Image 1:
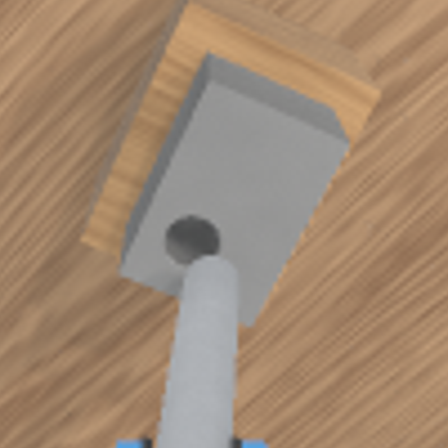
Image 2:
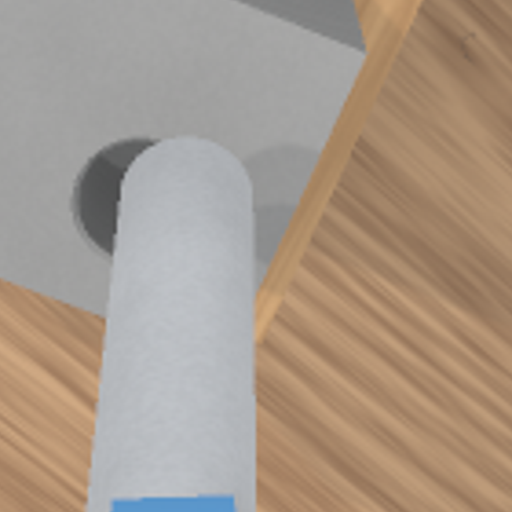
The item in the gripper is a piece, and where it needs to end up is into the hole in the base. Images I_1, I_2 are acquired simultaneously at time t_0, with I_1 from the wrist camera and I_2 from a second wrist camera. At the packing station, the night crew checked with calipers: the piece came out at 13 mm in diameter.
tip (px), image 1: (212, 281)
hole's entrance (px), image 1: (191, 243)
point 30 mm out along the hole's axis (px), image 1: (192, 296)
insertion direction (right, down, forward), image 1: [0.00, -0.54, 0.84]
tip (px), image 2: (186, 199)
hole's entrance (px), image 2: (141, 204)
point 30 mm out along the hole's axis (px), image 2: (138, 321)
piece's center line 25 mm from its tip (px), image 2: (180, 315)
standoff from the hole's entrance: 11.6 mm
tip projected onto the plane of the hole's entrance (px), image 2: (185, 159)
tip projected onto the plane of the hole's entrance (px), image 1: (211, 261)
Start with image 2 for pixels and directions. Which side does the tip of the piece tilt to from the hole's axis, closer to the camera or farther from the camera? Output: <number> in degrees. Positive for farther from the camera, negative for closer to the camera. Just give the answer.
-4
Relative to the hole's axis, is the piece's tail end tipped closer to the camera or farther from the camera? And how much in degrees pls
4 deg farther
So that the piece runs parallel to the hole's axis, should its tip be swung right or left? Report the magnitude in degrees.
2 deg left
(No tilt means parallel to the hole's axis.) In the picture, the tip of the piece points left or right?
right
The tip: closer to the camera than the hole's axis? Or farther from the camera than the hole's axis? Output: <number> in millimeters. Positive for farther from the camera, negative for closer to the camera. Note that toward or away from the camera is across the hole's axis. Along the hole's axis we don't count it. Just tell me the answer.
-4.9
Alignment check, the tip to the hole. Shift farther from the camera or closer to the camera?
farther
